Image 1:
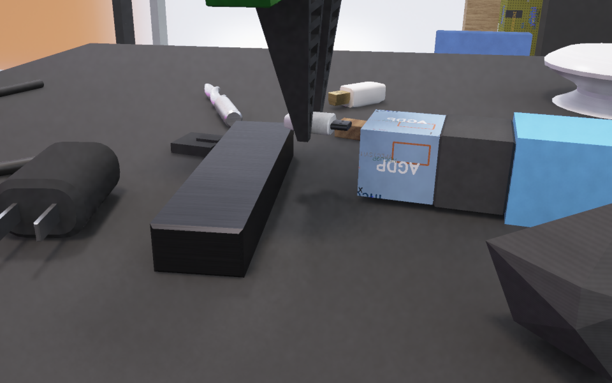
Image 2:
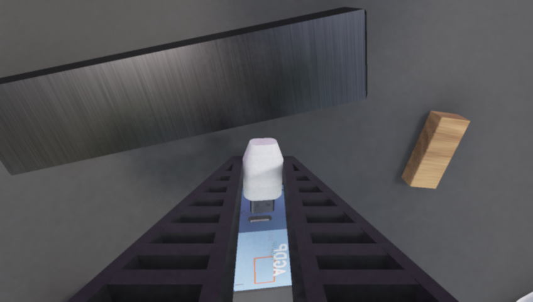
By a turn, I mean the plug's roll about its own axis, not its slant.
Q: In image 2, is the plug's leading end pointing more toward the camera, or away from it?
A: away

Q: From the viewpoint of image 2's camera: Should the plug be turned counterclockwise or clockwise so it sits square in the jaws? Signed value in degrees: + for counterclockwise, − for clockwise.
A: -7

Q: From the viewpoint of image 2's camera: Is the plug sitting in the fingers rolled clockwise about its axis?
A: no
